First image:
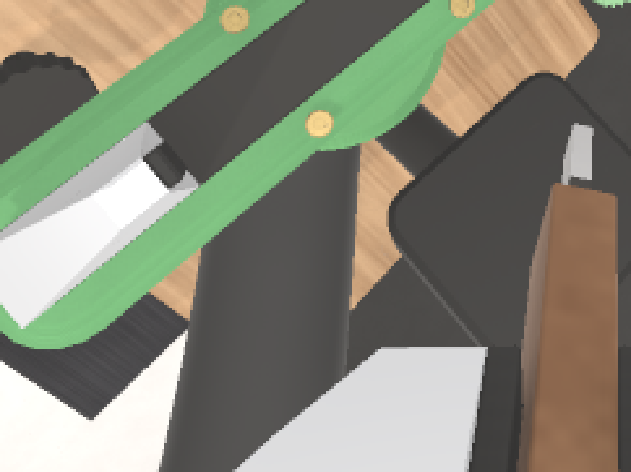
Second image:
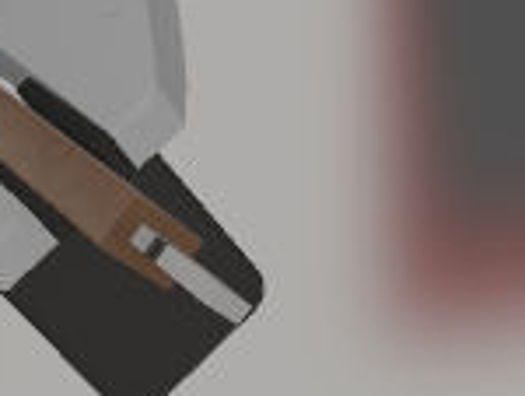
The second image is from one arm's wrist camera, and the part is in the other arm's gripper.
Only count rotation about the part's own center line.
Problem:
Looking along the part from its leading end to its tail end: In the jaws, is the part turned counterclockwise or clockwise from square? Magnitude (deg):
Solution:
counterclockwise, 14°
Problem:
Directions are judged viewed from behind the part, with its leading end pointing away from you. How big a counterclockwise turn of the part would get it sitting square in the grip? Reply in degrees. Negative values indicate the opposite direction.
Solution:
14
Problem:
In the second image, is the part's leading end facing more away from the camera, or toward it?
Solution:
toward
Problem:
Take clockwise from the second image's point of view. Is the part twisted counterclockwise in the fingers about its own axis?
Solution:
yes
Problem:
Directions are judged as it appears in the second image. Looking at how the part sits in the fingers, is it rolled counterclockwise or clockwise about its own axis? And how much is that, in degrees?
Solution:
counterclockwise, 14°
